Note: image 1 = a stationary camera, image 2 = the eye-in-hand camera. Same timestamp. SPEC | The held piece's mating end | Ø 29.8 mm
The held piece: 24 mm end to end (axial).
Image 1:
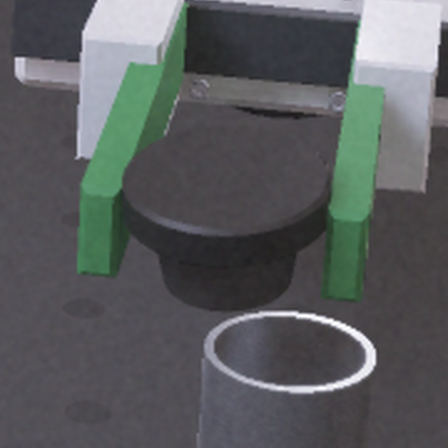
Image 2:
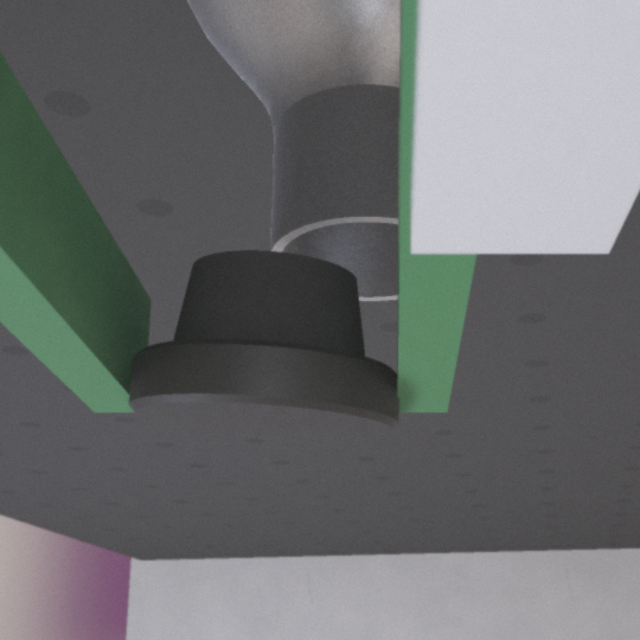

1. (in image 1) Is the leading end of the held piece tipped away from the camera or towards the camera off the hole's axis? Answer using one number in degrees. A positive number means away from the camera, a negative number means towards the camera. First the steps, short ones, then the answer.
If it were straight, the held piece would be seen about 65° from end-on
It's seen about 57° from end-on
Its rear end leans 65 - 57 = 8° towards the camera, so its leading end points away from the camera
So: 8
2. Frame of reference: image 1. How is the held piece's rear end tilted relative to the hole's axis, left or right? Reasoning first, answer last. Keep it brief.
Leading end at (227, 275)
20 mm back along its center line: (226, 190)
If it were straight, that would be at (233, 184)
The difference has a component of 6.3 px left
At about 5.03 px/mm, that's 6.3 / 5.03 = 1.3 mm
Its rear end leans asin(1.3 / 20) = 4° that way, so its leading end points right
So: Left
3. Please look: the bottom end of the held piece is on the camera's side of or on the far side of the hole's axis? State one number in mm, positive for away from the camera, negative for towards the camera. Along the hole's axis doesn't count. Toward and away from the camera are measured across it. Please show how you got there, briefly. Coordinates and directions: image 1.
Image 1: leading end at (227, 275), hole at (290, 350)
Image 2: leading end at (275, 275), hole at (368, 262)
Let g be the gap along the axis, d the offset away from image 1's camera, and s the offset to the right in image 1
s ≈ -13.6 mm
In image 1 it looks 13.9 mm out along the axis: 0.89 g + 0.45 d + 0.01 s = 13.9
In image 2 it looks 2.2 mm out along the axis: 0.91 g - 0.42 d - 0.04 s = 2.2
Solving: g = 8.5 mm, d = 14.4 mm
So: 14.4
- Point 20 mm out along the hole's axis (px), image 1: (297, 258)
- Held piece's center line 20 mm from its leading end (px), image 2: (267, 399)
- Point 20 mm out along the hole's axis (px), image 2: (367, 372)
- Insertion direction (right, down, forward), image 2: [0.00, -0.97, 0.24]
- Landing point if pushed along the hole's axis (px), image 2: (277, 227)
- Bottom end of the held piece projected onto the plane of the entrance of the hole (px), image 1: (225, 313)
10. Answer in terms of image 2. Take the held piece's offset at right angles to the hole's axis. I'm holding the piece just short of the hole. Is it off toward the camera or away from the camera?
It's off toward the camera.
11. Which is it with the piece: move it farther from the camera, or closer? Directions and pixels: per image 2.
Move it farther from the camera, 12.3 mm.
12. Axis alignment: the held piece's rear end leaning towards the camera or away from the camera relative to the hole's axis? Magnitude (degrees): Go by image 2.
Away, 8 deg
